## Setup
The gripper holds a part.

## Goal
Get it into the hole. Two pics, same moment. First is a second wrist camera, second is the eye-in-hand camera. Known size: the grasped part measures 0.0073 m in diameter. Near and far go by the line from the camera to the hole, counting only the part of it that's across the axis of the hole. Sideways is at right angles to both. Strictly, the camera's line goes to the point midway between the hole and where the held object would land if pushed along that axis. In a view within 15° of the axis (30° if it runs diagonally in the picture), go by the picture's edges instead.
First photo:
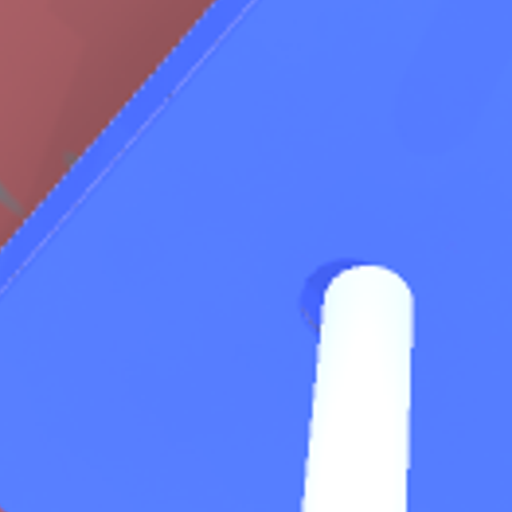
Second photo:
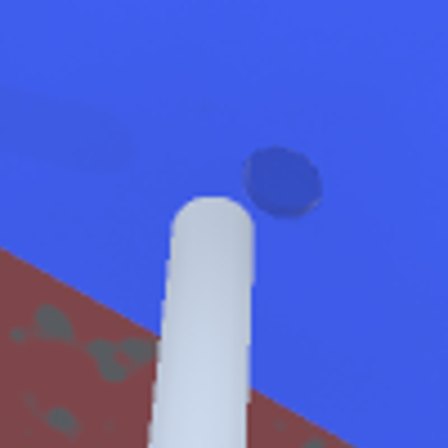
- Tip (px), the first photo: (368, 304)
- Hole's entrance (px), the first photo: (345, 302)
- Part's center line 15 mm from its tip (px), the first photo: (361, 408)
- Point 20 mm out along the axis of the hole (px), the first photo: (355, 383)
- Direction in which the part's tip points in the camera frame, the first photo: [0.11, -0.61, 0.79]
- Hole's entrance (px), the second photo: (281, 184)
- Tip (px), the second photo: (213, 231)
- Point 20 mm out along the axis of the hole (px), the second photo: (223, 296)
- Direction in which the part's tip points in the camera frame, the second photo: [0.11, -0.61, 0.79]
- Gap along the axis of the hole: 11 mm
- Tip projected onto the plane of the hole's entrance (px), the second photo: (244, 176)
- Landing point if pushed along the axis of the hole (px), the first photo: (362, 265)

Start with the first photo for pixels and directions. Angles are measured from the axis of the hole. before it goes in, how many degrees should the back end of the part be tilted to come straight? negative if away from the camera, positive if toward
+12°

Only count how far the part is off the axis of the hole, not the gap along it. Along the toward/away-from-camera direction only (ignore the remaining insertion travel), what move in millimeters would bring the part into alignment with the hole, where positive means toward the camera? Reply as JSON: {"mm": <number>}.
{"mm": -3}

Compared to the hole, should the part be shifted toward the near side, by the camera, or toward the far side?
Toward the far side, 3 mm.

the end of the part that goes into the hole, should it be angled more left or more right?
left

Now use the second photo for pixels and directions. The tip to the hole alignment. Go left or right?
Right

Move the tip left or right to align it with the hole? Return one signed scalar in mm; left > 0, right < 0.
-3
